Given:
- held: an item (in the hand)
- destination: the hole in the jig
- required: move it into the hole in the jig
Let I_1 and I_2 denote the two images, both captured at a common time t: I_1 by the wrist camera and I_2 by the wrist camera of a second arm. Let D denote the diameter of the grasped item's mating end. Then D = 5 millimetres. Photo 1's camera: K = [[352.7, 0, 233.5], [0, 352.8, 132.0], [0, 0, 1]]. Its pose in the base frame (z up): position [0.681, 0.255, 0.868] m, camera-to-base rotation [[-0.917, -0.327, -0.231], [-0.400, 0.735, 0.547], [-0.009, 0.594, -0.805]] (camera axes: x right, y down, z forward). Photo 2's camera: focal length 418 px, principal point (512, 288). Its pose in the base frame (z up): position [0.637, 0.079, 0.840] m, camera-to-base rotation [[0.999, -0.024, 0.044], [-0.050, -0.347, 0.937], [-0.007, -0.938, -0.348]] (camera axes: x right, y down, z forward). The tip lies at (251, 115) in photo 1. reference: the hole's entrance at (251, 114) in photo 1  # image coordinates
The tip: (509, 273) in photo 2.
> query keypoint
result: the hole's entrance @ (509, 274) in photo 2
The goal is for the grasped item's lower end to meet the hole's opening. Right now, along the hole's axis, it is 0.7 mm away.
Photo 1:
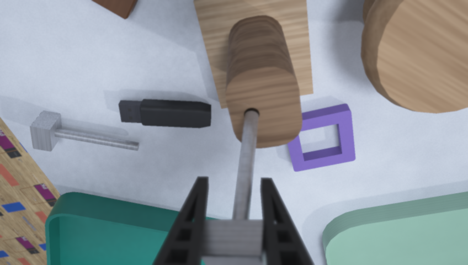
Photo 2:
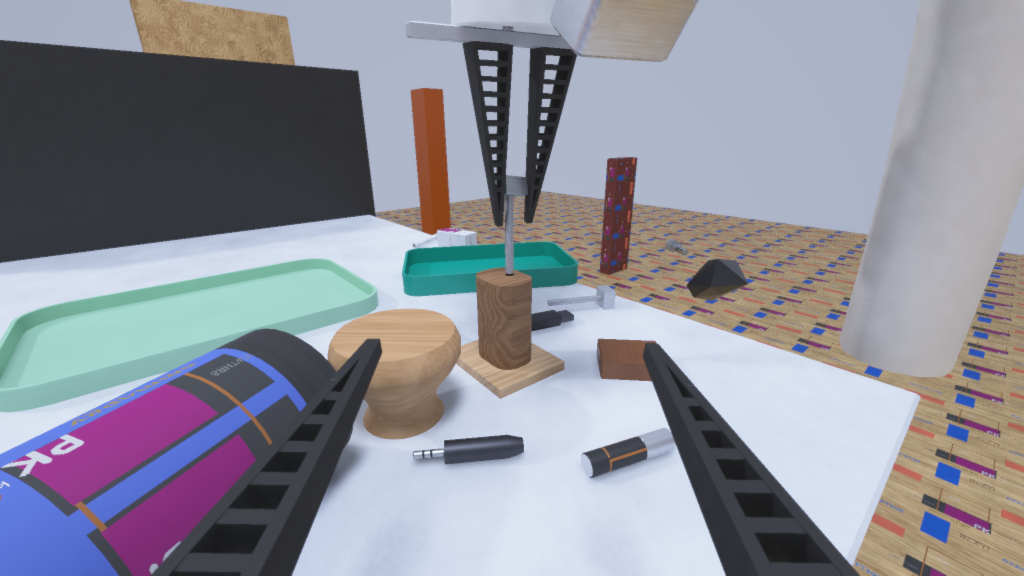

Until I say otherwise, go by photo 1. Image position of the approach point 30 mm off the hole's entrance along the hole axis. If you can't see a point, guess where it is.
(254, 169)

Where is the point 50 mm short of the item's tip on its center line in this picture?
(237, 245)

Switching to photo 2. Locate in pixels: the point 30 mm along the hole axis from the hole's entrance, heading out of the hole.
(509, 225)

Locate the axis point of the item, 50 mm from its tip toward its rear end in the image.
(508, 188)

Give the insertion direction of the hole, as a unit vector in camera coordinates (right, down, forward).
[0.01, 0.94, 0.35]

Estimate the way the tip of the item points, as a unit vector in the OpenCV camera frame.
[0.01, 0.99, 0.13]

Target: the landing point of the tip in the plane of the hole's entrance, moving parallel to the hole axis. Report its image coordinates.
(509, 274)

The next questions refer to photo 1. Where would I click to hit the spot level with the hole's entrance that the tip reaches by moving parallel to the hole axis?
(251, 114)

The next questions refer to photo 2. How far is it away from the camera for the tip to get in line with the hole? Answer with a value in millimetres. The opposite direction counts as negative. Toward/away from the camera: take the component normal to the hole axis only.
-0.2

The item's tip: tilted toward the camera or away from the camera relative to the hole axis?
toward

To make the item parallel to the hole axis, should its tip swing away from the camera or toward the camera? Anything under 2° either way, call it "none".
away

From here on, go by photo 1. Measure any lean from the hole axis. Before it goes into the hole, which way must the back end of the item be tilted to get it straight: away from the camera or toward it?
The back end must be tilted 11° toward the camera.

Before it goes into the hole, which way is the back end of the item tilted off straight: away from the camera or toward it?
The back end is tilted 11° away from the camera.
